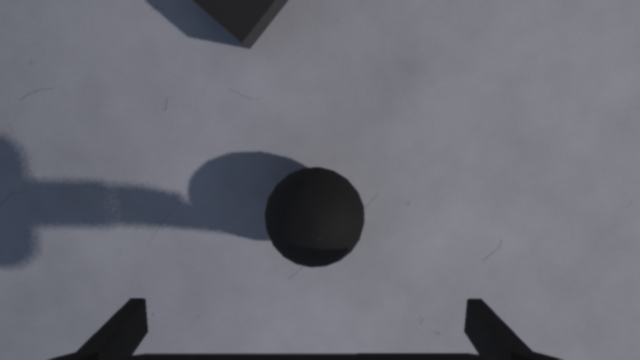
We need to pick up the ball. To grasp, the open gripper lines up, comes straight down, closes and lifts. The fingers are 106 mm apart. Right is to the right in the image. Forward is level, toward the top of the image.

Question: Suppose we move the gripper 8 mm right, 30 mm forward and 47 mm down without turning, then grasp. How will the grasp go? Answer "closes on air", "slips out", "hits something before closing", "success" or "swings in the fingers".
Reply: success

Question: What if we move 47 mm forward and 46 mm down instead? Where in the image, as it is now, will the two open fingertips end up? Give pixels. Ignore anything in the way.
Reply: (180, 154) and (432, 157)

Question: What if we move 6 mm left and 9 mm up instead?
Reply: (118, 329) and (458, 329)

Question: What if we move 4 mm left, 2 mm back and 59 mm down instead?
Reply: (188, 253) and (411, 254)

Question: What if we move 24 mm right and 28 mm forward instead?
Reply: (217, 235) and (546, 236)
